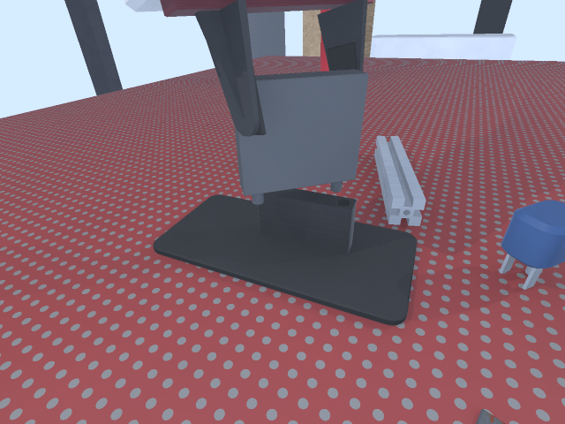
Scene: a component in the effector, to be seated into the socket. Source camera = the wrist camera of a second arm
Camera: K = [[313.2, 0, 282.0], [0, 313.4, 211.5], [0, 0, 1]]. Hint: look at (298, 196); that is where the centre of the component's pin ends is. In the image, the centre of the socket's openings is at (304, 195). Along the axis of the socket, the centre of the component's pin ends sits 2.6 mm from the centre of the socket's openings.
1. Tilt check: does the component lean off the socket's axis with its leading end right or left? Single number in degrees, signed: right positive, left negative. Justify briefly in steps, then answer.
Leading end at (298, 196)
50 mm back along its center line: (299, 102)
If it were straight, that would be at (297, 101)
The difference has a component of 2.4 px right
At about 2.17 px/mm, that's 2.4 / 2.17 = 1.1 mm
Its tail end leans asin(1.1 / 50) = 1° that way, so its leading end points left
=> -1
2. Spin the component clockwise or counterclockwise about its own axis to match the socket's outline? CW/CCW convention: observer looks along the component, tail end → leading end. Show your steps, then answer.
Across its leading end, its midline runs from (252, 203) to (340, 189)
Matched to the socket, that would run from (257, 187) to (343, 205)
So it's rolled about 40° counterclockwise
=> Clockwise
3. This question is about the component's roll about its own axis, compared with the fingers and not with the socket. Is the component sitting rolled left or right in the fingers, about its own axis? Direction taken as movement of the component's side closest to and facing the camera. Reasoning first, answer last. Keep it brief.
Across its leading end, its midline runs from (252, 203) to (340, 189)
Square in the fingers, that would run from (261, 213) to (329, 181)
So it's rolled about 25° left
=> Left
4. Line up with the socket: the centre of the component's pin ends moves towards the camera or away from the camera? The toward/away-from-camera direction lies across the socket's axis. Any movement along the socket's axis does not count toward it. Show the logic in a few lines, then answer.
Leading end at (298, 196), socket at (304, 195)
Gap along the axis ≈ 2.6 mm
Pushed straight in, it lands at (298, 200)
Its miss has a component of 4.7 px towards the camera
Scale that way ≈ 0.89 px/mm
Offset = 4.7 / 0.89 = 5.3 mm
=> Away
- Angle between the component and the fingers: 13°
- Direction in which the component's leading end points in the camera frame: [0.01, 0.84, 0.54]
